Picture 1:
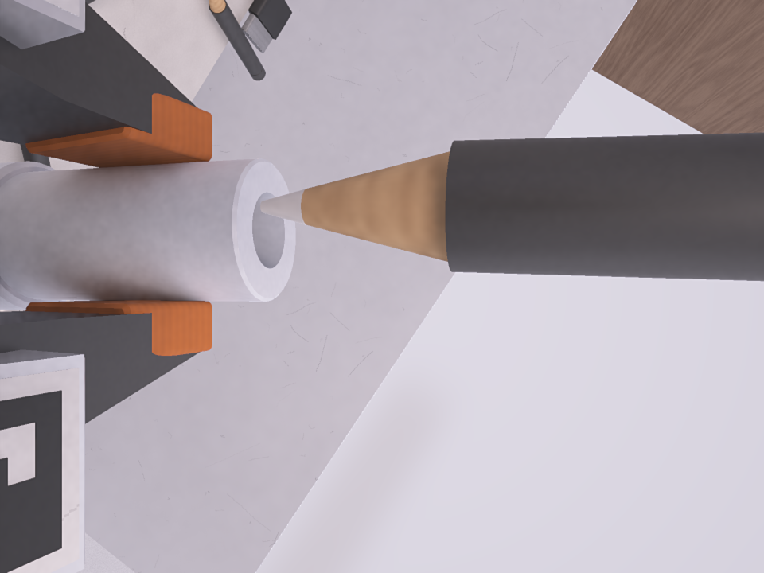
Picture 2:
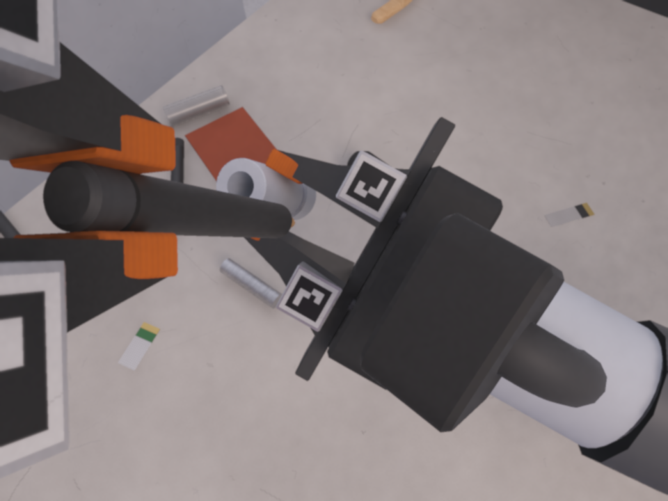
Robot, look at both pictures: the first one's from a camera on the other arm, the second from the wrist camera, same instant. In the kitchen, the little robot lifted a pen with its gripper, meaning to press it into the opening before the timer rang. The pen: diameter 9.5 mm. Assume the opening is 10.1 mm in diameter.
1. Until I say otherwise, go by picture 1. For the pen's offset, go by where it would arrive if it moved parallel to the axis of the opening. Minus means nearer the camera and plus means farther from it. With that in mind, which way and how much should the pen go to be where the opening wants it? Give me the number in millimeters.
+27.3 mm

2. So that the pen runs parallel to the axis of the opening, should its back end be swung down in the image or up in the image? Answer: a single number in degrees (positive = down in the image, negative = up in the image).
-2

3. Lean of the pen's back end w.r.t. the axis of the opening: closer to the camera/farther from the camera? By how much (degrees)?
0°

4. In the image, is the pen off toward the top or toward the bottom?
Top

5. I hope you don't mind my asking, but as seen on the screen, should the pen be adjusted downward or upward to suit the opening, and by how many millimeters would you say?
Downward, 2.4 mm
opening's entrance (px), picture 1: (269, 230)
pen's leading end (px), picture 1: (263, 206)
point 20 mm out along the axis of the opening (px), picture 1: (418, 226)
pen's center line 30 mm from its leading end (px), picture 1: (672, 207)
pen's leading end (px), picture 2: (294, 223)
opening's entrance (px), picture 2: (240, 185)
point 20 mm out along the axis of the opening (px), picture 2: (209, 180)
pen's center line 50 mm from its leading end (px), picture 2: (211, 213)
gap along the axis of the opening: 1.22 cm
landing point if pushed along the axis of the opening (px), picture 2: (308, 223)
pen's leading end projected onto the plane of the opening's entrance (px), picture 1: (131, 211)

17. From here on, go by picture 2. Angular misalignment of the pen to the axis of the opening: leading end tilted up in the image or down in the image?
down

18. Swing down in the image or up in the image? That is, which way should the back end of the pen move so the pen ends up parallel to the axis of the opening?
down
